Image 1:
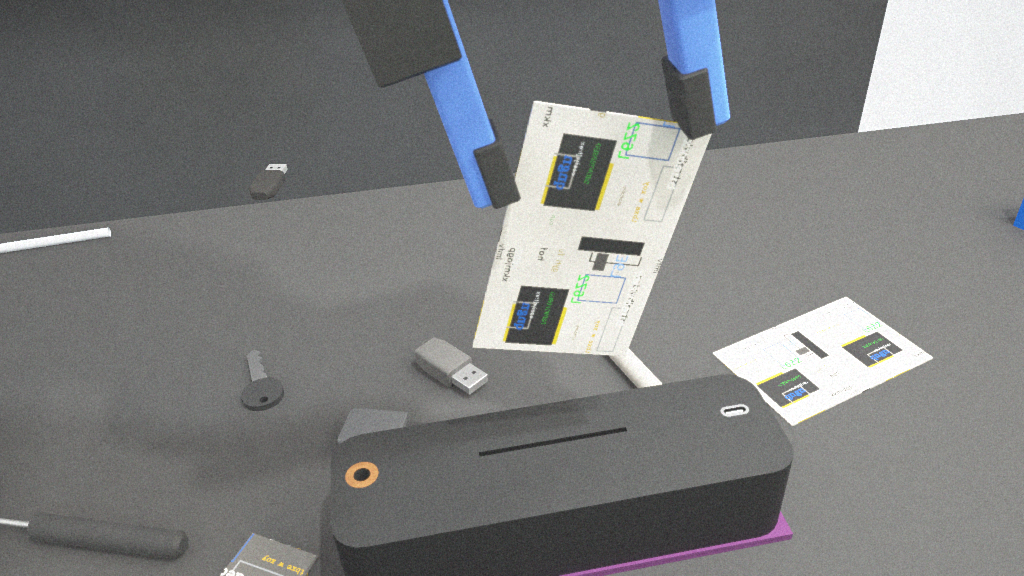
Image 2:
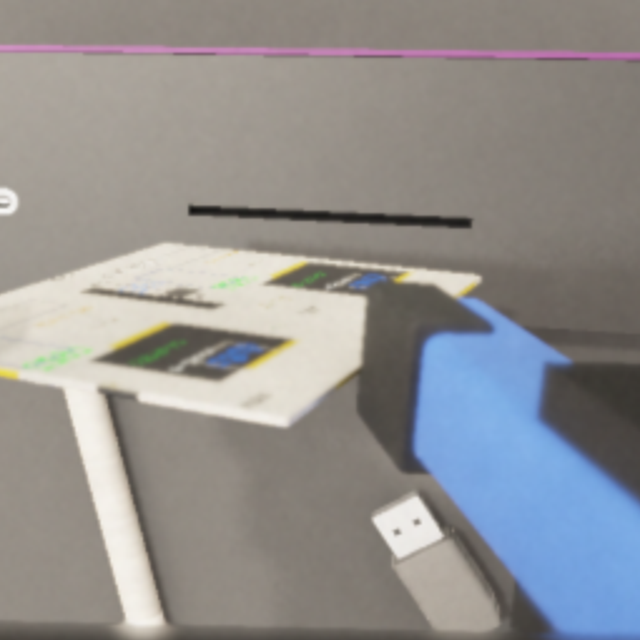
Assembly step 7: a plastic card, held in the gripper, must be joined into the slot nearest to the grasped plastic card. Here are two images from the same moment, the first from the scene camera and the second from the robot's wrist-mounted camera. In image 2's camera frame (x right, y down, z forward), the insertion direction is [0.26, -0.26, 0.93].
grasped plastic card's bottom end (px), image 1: (550, 351)
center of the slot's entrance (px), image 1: (553, 441)
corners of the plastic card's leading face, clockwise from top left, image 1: (476, 346), (620, 354), (621, 356), (476, 348)
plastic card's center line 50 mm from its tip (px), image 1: (591, 224)
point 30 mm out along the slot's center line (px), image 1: (552, 381)
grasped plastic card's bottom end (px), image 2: (312, 261)
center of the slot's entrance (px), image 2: (326, 216)
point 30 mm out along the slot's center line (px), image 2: (317, 239)
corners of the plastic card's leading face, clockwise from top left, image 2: (172, 244), (471, 274), (471, 280), (172, 249)
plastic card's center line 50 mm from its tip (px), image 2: (186, 317)
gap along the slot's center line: 0.0425 m
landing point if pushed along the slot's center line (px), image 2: (325, 225)
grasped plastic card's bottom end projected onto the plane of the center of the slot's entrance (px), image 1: (552, 438)
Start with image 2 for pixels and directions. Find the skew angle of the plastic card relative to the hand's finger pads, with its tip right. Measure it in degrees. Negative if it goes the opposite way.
29.4
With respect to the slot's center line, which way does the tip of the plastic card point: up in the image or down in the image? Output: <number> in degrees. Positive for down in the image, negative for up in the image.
0.1
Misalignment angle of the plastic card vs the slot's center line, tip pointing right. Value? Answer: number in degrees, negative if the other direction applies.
15.7
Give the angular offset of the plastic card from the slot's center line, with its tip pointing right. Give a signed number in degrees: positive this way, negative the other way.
15.7
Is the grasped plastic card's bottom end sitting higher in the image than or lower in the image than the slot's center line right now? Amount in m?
lower, 0.0017 m
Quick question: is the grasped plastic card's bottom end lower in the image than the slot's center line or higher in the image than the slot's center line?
lower
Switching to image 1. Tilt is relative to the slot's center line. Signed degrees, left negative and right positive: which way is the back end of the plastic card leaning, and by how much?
+15.3°
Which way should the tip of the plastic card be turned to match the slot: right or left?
Right
